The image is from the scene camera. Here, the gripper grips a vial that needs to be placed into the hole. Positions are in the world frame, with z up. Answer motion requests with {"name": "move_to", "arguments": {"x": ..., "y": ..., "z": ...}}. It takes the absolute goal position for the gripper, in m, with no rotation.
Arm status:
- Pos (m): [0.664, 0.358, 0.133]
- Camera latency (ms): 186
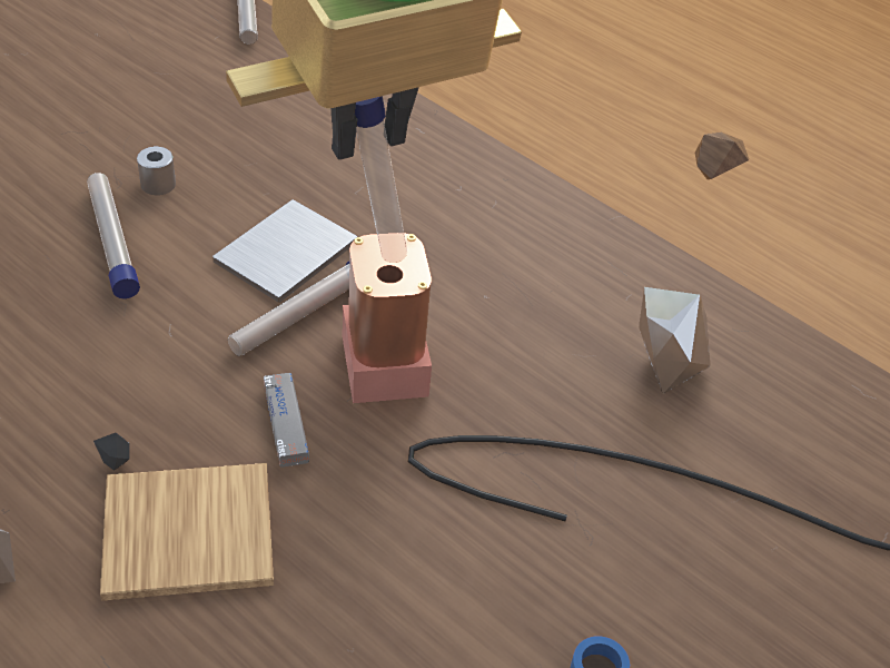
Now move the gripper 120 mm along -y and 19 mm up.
{"name": "move_to", "arguments": {"x": 0.664, "y": 0.238, "z": 0.152}}

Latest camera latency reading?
186 ms
